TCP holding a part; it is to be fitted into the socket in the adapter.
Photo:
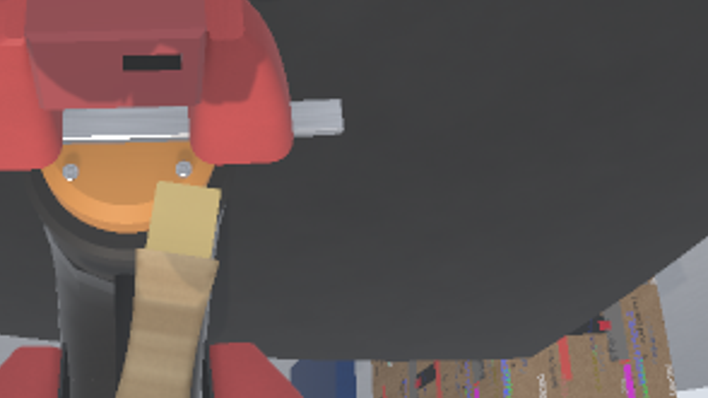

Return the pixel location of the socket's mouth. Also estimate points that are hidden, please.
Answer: (152, 62)
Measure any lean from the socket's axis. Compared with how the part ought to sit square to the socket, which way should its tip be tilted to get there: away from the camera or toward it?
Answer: Away from the camera
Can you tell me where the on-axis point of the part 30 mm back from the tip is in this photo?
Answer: (161, 351)
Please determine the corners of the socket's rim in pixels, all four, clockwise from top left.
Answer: (122, 55), (182, 54), (181, 69), (123, 71)
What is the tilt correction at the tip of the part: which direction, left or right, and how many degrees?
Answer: Left, 11.6°
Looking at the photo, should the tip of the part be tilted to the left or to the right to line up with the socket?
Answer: To the left.
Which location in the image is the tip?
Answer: (189, 187)
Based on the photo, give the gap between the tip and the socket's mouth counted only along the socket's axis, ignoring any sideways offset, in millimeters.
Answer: 30.5 mm
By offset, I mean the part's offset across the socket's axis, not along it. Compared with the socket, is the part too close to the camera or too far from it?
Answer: Too close
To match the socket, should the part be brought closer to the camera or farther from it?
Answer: Farther
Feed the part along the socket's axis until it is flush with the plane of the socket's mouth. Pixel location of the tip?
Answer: (180, 52)
